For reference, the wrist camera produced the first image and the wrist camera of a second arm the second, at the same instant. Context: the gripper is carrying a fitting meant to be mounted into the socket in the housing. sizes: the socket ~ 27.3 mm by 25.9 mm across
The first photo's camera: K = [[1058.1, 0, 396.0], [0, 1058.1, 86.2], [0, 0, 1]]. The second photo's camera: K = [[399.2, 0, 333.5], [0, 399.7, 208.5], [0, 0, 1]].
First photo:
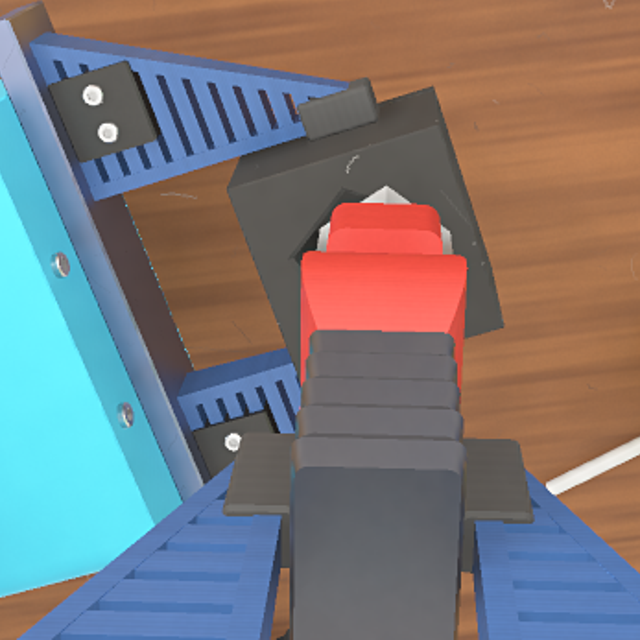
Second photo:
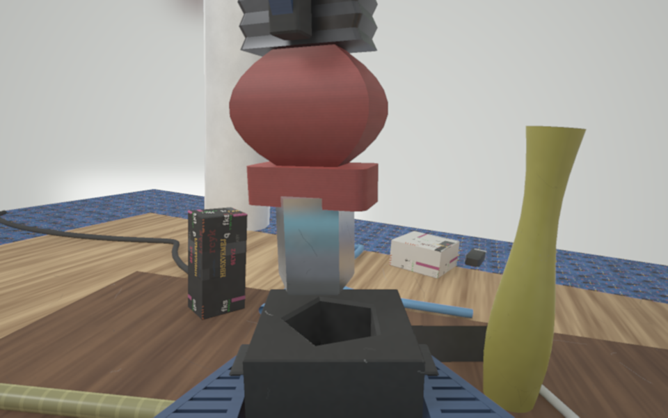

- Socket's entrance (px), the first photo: (368, 260)
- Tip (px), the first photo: (384, 247)
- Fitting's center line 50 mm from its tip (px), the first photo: (380, 390)
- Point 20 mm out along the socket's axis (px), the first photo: (365, 308)
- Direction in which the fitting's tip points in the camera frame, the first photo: [0.00, -0.24, 0.97]
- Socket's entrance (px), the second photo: (333, 318)
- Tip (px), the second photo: (315, 281)
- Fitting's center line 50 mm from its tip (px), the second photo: (311, 107)
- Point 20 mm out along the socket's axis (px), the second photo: (333, 252)
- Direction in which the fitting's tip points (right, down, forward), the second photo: [0.01, 0.98, 0.21]
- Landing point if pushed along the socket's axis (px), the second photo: (316, 310)
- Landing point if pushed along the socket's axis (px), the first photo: (385, 227)
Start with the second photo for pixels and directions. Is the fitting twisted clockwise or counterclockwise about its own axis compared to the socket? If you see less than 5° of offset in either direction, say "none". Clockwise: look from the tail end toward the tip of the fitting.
Clockwise
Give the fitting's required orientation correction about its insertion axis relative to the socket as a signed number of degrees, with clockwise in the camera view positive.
-19°
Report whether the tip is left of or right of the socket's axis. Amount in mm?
Left, 5.3 mm
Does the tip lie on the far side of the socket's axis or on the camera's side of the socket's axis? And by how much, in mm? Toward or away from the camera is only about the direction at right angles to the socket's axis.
Far side, 5.3 mm
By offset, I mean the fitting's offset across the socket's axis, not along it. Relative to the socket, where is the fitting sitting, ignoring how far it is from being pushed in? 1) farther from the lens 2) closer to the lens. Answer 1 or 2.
1
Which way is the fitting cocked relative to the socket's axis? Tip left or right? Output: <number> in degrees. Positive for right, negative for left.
1
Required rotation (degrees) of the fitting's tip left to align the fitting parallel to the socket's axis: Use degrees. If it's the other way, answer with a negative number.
1
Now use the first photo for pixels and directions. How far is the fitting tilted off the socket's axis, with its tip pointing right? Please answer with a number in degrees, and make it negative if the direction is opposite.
0
